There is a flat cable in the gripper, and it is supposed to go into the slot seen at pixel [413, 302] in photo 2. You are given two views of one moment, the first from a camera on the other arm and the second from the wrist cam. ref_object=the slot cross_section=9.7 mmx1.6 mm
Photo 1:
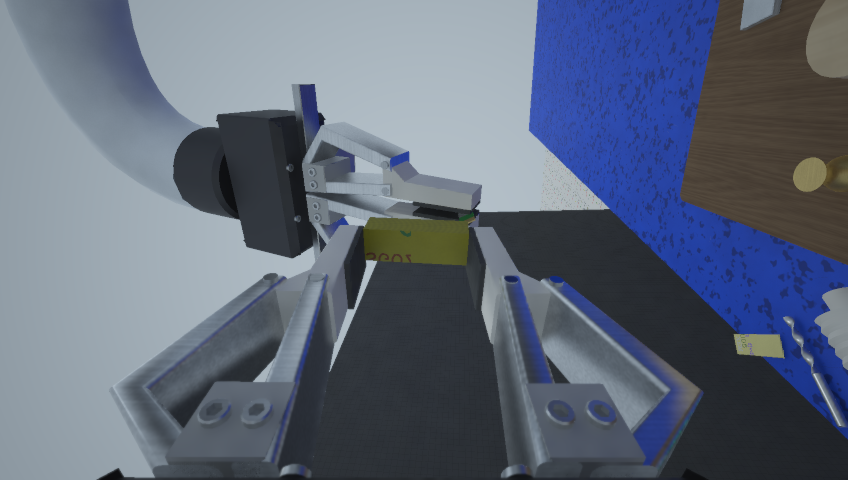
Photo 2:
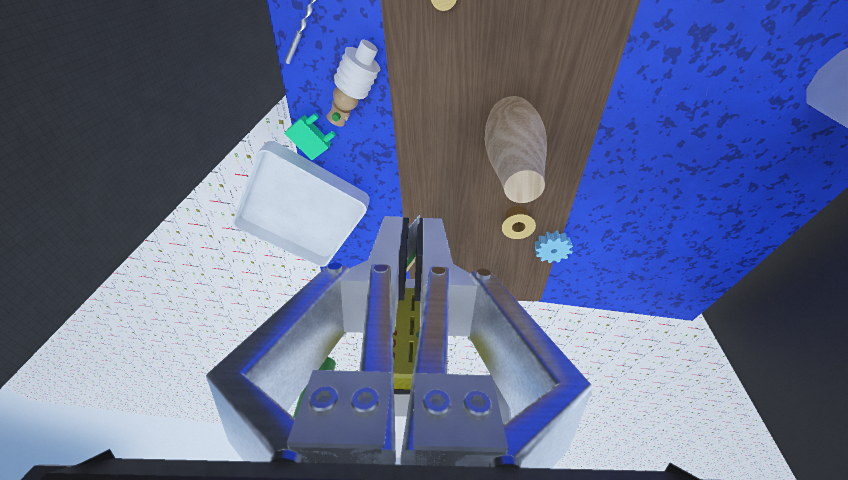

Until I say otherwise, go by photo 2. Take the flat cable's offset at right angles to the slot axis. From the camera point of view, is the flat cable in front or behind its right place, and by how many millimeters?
Behind, 11.0 mm
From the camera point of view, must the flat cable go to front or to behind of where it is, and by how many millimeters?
To front, 11.0 mm
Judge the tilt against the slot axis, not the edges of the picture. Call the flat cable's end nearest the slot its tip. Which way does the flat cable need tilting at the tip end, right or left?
Right
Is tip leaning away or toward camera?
away
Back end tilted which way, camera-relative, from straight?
Toward the camera.
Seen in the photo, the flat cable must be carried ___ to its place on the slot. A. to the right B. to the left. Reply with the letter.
A
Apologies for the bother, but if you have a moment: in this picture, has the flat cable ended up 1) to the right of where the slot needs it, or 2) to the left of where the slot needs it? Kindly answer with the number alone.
2
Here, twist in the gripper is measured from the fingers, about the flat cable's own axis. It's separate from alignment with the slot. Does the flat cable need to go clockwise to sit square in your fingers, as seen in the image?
No
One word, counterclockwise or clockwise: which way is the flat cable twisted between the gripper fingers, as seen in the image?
clockwise
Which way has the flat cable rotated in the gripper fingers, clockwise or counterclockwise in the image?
Clockwise
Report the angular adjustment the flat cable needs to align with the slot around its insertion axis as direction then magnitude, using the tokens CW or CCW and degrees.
CCW 28.2
